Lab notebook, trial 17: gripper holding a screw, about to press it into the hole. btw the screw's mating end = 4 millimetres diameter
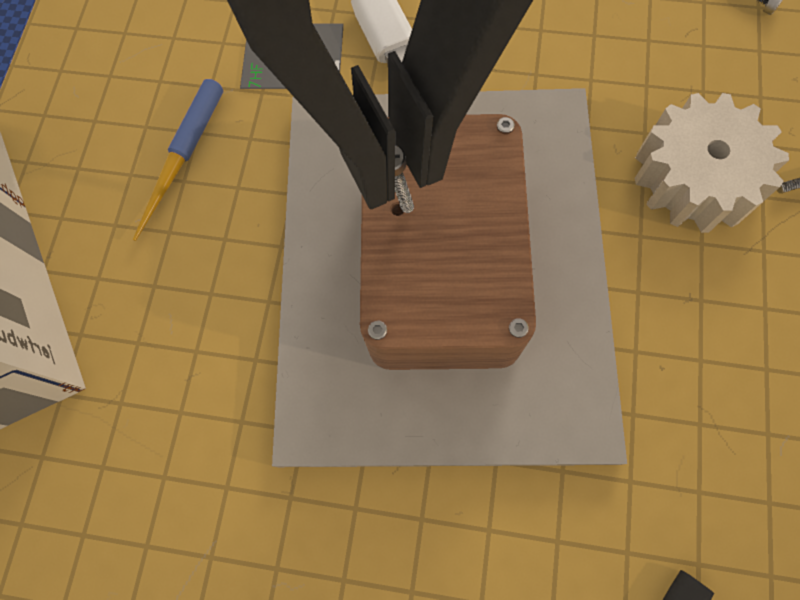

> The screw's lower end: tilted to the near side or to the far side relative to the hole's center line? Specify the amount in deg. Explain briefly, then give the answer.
Lower end at (407, 207)
20 mm back along its center line: (398, 179)
If it were straight, that would be at (405, 175)
The difference has a component of 3.0 px to the near side
At about 3.17 px/mm, that's 3.0 / 3.17 = 0.9 mm
Its upper end leans asin(0.9 / 20) = 3° that way, so its lower end points to the far side
=> 3° to the far side
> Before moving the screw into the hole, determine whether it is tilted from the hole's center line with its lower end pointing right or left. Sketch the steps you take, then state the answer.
Lower end at (407, 207)
20 mm back along its center line: (398, 179)
If it were straight, that would be at (405, 175)
The difference has a component of 7.9 px left
At about 3.55 px/mm, that's 7.9 / 3.55 = 2.2 mm
Its upper end leans asin(2.2 / 20) = 6° that way, so its lower end points right
=> Right
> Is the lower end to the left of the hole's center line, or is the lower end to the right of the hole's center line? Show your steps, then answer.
Lower end at (407, 207), hole at (397, 209)
Gap along the axis ≈ 2.3 mm
Pushed straight in, it lands at (408, 210)
Its miss has a component of 10.3 px right
Scale that way ≈ 3.16 px/mm
Offset = 10.3 / 3.16 = 3.3 mm
=> Right
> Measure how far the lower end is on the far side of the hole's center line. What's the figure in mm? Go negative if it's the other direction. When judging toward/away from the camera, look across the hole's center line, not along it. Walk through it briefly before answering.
Lower end at (407, 207), hole at (397, 209)
Gap along the axis ≈ 2.3 mm
Pushed straight in, it lands at (408, 210)
Its miss has a component of 2.2 px to the near side
Scale that way ≈ 2.87 px/mm
Offset = 2.2 / 2.87 = 0.8 mm
=> -0.8
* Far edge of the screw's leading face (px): (407, 201)
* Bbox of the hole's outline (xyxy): [391, 203, 404, 215]
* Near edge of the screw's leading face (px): (408, 213)
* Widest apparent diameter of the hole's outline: 13 px
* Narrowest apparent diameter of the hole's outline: 12 px
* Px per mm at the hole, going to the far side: 2.9
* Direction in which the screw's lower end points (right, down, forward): [0.15, 0.25, 0.96]
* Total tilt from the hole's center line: 7°
